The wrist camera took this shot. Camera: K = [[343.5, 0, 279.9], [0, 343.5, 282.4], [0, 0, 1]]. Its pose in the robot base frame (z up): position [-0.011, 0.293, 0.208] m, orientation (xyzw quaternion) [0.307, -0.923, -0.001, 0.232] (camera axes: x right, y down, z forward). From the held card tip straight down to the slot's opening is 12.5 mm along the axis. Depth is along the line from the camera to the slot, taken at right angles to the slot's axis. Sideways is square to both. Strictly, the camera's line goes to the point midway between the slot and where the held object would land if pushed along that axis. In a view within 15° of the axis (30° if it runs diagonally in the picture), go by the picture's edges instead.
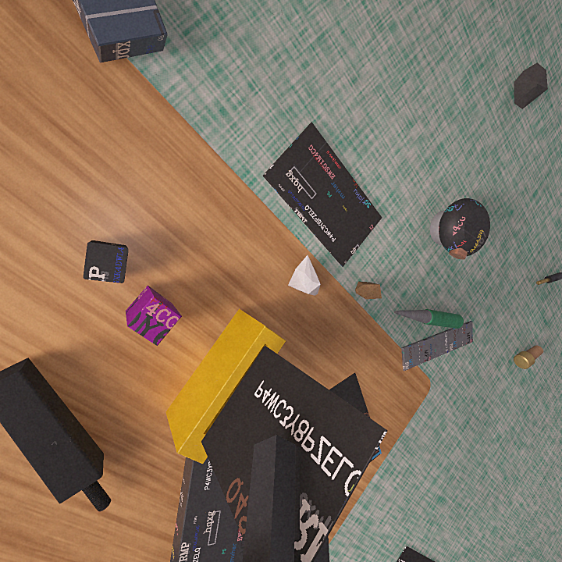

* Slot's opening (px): [236, 388]
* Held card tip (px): [234, 392]
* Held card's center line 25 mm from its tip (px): [252, 415]
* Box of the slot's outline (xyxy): [203, 343, 268, 435]
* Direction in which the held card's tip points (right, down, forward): [-0.43, -0.11, 0.89]
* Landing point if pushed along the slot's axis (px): [227, 382]
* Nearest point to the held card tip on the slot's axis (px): [244, 399]
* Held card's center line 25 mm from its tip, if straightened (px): [252, 417]
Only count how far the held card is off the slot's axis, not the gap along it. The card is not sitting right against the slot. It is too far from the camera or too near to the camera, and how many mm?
Too near to the camera, by 6.7 mm.
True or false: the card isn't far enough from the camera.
True
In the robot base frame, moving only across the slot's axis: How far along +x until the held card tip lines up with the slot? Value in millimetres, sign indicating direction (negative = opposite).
-7.0
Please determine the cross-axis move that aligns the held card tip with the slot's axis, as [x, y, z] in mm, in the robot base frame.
[-7.0, 0.5, 0.0]
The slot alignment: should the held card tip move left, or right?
Right
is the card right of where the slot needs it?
no
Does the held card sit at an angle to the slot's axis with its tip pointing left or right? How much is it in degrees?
1.3 degrees left
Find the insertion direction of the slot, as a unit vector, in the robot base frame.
[0.00, 0.00, -1.00]
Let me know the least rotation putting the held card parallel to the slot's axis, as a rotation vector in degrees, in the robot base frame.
[-2, -1, 0]
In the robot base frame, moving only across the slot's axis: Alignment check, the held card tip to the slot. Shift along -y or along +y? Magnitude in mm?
0.5 mm +y
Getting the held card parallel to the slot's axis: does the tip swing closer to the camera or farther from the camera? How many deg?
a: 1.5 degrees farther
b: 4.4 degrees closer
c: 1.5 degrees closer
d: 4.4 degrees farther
c
